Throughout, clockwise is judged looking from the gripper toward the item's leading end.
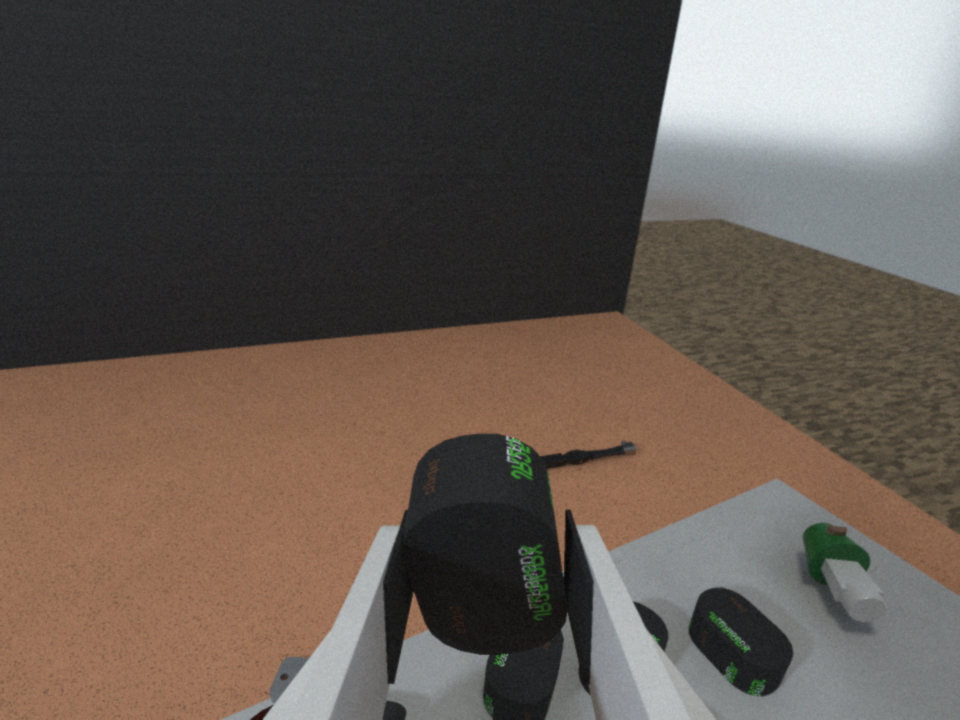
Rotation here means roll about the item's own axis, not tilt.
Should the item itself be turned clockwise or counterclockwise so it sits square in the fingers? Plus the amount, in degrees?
clockwise, 8.7 degrees
